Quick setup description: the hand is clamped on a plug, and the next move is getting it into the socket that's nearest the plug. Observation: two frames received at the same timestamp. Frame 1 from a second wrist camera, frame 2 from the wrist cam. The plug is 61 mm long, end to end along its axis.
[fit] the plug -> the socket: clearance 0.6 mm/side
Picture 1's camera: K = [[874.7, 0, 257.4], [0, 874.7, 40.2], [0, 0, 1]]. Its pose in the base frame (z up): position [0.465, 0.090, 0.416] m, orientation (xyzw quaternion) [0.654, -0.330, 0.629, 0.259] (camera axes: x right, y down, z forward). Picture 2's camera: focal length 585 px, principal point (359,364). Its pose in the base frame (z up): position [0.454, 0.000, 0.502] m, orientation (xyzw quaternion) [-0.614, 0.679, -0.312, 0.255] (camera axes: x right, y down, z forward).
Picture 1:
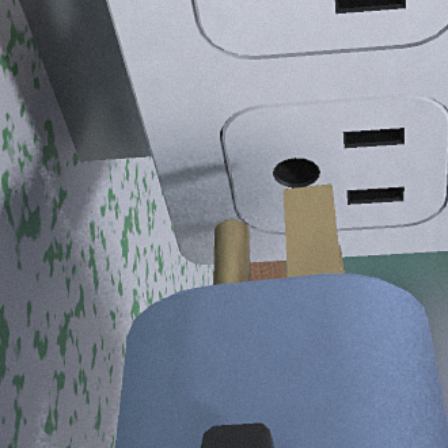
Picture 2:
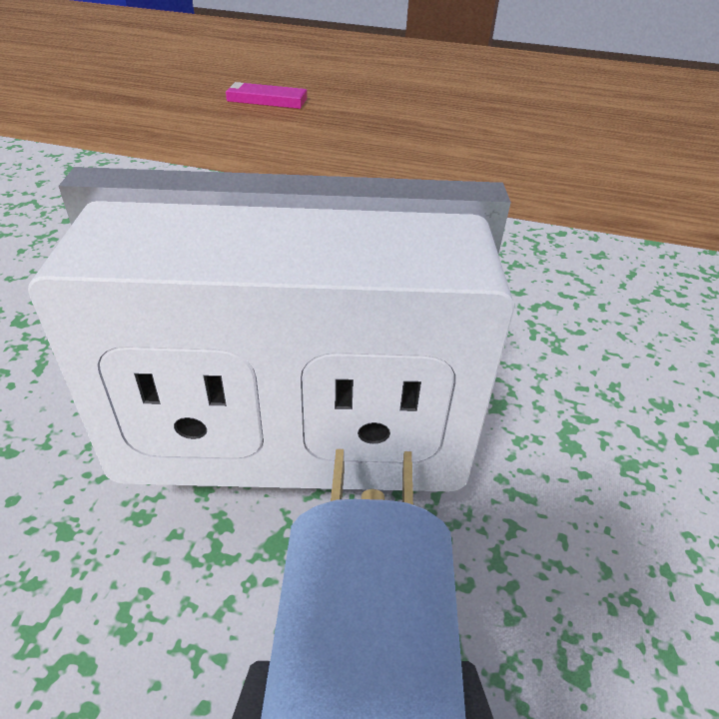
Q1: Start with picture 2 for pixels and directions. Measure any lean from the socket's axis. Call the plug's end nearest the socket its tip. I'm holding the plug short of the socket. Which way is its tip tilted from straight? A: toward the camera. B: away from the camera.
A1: B

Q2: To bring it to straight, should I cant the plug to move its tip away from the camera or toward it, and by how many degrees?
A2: Tip toward the camera, 2°

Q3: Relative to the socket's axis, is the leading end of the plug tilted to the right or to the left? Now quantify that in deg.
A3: 3° right

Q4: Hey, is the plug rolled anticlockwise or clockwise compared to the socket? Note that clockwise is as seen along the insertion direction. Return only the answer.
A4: Anticlockwise

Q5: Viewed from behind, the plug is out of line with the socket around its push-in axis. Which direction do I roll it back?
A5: Clockwise

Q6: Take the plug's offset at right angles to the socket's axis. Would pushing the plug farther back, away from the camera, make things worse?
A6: Yes

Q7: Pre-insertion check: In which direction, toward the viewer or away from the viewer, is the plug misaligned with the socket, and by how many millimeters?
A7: Away from the viewer, 8.9 mm

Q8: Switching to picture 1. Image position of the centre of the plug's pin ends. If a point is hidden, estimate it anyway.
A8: (275,223)

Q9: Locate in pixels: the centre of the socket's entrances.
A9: (338,170)

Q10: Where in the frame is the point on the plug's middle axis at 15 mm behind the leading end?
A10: (279,322)

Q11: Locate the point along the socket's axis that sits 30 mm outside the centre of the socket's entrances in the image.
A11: (355,374)

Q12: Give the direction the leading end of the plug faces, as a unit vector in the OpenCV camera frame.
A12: [-0.02, -0.64, 0.77]

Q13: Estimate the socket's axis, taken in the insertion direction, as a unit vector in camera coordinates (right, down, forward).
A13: [0.00, -0.68, 0.74]

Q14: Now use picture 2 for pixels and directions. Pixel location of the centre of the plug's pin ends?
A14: (373,476)

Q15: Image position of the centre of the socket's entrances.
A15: (375,413)

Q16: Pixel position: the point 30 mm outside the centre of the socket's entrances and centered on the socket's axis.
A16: (379,553)

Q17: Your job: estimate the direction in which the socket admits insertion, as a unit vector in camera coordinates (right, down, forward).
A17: [0.00, -0.68, 0.74]

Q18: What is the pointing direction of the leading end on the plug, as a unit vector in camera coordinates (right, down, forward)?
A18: [0.05, -0.66, 0.75]

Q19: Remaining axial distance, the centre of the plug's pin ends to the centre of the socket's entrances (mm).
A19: 8.4 mm

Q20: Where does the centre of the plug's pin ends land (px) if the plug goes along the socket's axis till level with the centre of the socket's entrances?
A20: (372,443)

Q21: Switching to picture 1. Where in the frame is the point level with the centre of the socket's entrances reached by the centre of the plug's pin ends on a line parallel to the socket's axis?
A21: (274,174)
